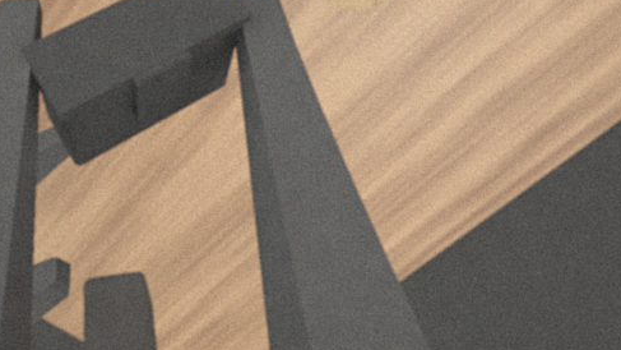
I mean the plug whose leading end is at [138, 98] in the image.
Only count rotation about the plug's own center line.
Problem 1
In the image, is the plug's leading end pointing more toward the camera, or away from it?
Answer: away

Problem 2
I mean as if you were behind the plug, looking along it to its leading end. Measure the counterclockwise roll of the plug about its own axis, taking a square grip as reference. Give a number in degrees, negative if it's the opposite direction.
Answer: 29
